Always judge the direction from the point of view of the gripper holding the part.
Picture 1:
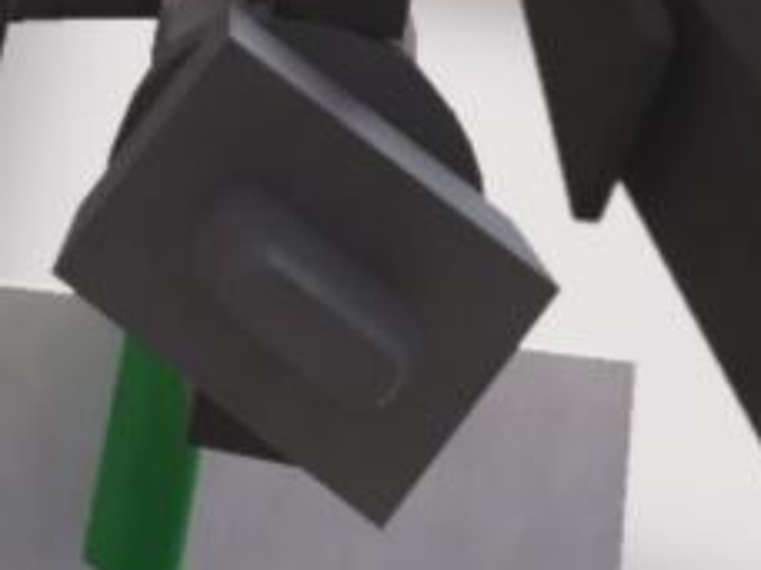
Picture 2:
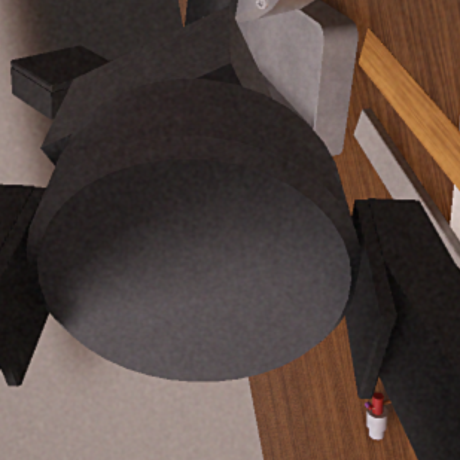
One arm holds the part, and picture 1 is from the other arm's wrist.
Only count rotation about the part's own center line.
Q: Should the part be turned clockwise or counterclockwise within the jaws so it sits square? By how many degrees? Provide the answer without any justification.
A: clockwise, 26°
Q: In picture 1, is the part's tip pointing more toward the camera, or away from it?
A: toward
